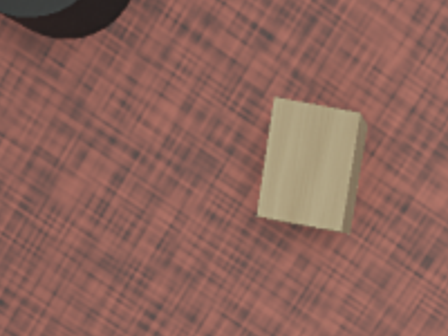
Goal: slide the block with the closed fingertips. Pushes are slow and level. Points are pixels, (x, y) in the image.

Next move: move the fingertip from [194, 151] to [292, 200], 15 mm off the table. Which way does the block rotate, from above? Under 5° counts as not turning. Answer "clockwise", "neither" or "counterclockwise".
counterclockwise

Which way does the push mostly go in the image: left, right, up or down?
right
